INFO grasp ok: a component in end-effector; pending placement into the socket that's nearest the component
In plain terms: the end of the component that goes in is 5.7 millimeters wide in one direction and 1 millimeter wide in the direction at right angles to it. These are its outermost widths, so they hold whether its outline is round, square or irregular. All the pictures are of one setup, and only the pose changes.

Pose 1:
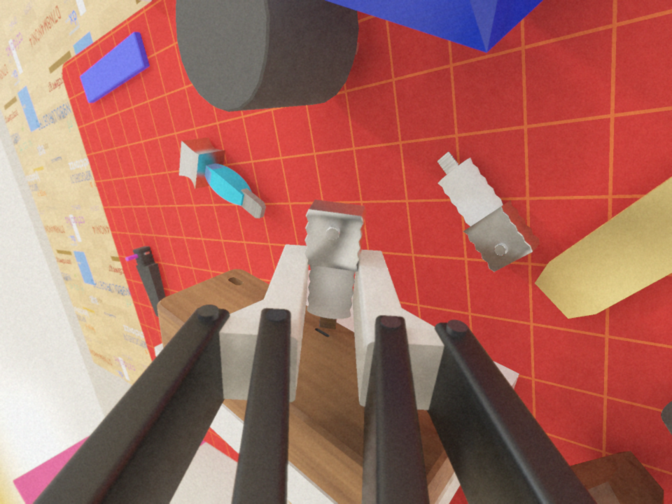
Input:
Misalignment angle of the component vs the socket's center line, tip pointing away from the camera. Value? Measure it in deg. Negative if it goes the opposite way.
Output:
0

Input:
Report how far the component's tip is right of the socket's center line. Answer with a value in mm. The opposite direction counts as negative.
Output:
1.7

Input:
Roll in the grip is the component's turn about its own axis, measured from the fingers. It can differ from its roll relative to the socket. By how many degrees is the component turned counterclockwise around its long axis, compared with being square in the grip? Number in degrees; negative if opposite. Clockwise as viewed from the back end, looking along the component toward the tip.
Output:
-9

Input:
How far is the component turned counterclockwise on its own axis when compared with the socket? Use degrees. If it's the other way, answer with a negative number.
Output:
30

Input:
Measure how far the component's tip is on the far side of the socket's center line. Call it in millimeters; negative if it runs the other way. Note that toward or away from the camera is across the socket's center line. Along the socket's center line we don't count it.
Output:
1.3

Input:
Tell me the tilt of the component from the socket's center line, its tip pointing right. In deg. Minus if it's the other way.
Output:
0

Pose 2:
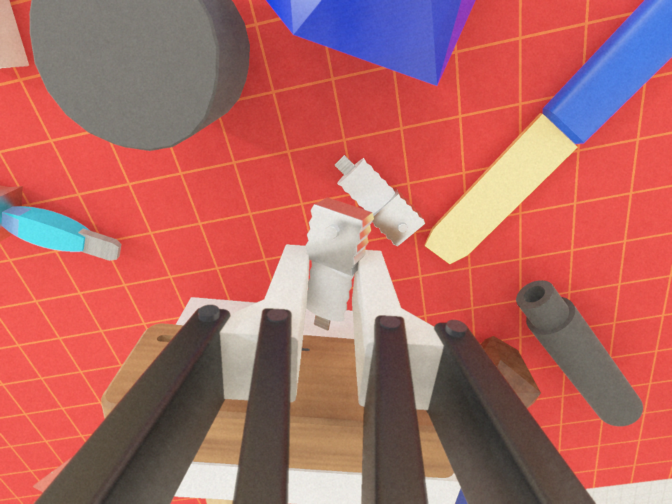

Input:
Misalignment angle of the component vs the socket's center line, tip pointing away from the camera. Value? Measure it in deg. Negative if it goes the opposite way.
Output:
0

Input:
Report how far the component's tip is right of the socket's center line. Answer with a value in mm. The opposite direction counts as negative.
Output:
6.2

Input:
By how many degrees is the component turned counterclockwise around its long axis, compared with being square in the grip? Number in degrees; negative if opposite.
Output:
-26

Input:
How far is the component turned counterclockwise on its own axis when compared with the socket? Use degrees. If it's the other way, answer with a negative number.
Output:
-26

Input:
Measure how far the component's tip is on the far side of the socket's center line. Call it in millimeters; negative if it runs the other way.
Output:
0.5

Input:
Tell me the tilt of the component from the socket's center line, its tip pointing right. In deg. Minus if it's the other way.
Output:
-4

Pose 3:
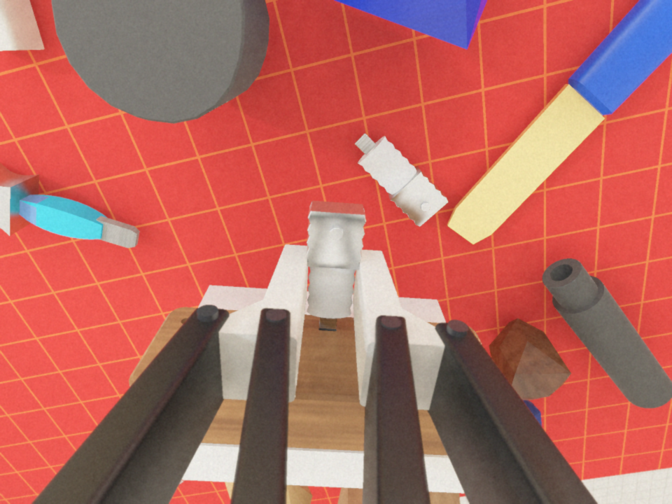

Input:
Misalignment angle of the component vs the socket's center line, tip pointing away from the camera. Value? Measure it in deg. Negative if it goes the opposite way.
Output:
0

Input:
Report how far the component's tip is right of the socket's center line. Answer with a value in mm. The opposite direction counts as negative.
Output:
0.0

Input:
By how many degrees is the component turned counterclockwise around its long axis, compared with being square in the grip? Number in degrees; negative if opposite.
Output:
0

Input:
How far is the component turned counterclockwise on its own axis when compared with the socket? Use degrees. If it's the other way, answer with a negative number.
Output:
0

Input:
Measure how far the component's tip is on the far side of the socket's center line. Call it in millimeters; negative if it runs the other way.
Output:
0.0

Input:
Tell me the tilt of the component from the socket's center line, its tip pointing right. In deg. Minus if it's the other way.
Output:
0

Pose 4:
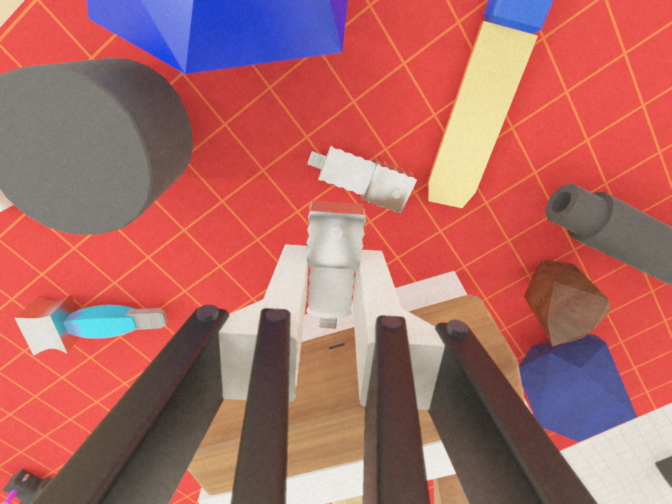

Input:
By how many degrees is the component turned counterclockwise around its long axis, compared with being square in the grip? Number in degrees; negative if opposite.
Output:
0

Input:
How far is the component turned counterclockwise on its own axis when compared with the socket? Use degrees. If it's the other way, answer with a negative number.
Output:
-1

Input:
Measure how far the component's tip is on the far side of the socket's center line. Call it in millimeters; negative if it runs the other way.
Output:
-1.9

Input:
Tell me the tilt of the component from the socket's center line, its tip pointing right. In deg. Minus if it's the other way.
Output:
-22

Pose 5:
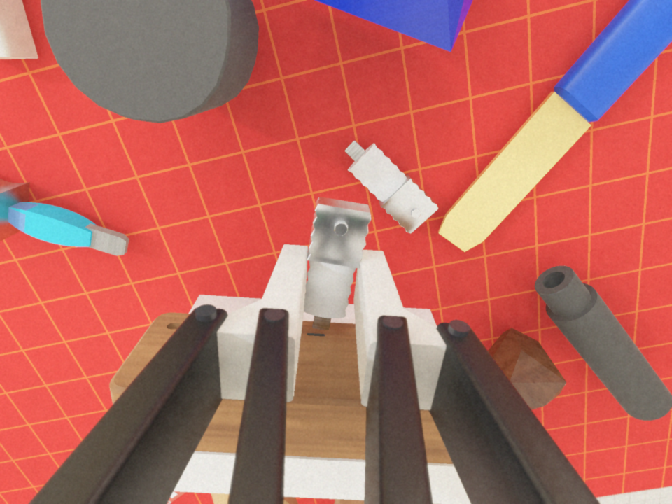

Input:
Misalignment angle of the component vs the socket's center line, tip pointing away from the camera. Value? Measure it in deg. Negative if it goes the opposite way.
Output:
-2

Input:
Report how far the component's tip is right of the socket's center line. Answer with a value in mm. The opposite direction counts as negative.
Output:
1.4

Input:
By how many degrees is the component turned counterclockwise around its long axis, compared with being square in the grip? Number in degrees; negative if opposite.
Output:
0

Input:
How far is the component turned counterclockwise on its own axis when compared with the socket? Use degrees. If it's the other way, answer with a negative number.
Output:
0

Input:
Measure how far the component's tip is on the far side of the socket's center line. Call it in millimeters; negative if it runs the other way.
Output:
1.0

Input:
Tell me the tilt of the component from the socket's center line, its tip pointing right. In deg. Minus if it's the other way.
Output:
-6

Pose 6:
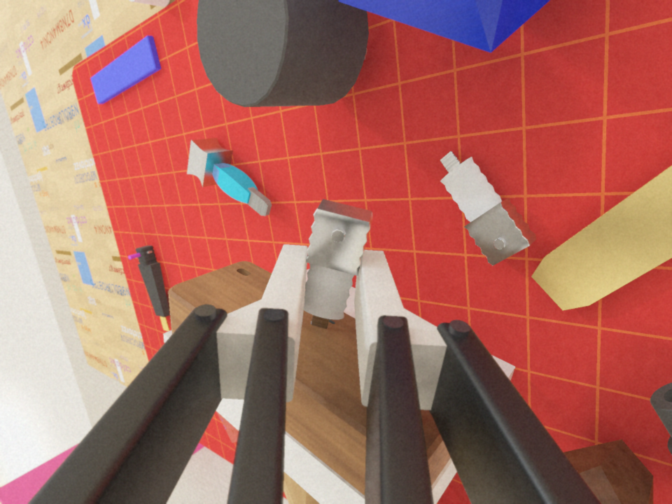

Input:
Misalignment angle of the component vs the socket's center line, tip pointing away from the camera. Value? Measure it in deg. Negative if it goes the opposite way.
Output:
3

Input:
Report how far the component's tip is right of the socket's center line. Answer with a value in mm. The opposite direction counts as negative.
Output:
-2.9

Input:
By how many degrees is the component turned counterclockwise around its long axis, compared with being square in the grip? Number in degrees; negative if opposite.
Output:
-10

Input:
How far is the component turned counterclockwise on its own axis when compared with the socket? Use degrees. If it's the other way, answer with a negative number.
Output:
30

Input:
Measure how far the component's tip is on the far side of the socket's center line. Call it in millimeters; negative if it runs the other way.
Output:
-4.9

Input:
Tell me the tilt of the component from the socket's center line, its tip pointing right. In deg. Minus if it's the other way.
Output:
-6
